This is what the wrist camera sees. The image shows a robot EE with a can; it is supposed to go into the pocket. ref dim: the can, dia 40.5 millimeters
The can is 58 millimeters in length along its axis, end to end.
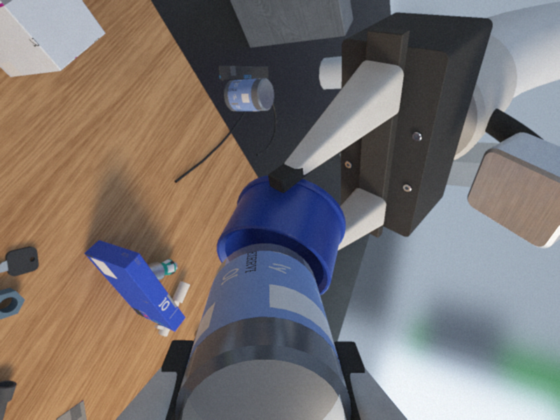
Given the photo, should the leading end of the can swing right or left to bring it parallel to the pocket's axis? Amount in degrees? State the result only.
11 degrees right
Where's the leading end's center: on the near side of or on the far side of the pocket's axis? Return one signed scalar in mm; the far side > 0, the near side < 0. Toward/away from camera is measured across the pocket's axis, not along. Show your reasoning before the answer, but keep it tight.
Leading end at (264, 288), pocket at (271, 267)
Gap along the axis ≈ 12.0 mm
Pushed straight in, it lands at (273, 264)
Its miss has a component of 3.9 px to the near side
Scale that way ≈ 1.28 px/mm
Offset = 3.9 / 1.28 = 3.0 mm
Answer: -3.0
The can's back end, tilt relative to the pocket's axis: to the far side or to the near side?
Near side
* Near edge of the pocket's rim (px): (282, 238)
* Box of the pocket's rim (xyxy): [223, 232, 322, 297]
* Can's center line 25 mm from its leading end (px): (264, 329)
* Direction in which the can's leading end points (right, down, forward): [-0.03, -0.30, 0.95]
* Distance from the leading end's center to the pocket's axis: 3.1 mm
